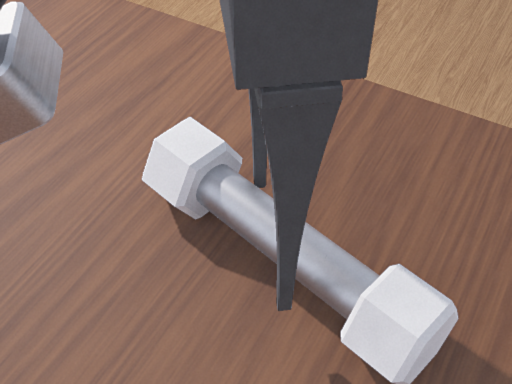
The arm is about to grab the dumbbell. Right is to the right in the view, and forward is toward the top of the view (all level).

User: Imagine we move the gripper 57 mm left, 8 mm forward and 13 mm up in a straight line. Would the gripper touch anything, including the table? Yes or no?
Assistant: Yes
